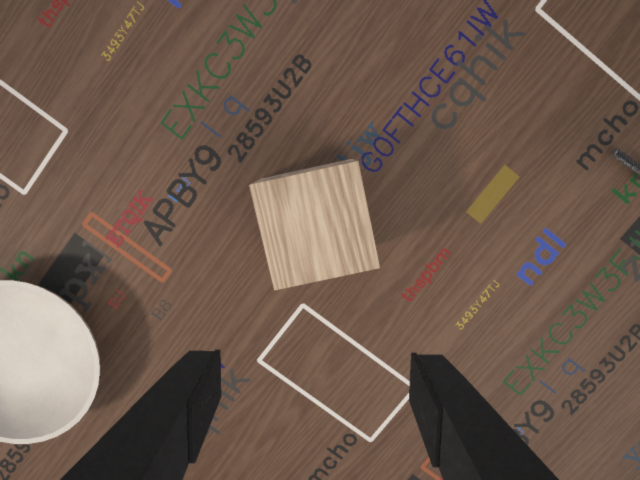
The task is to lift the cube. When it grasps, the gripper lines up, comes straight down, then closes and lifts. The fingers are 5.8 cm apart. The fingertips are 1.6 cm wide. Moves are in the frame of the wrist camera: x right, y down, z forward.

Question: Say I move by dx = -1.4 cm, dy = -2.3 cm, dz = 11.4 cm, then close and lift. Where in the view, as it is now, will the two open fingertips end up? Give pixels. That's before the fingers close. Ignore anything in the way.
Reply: [235, 273] and [346, 275]

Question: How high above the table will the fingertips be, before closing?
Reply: 3.6 cm

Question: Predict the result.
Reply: A finger hits the cube on the way in.
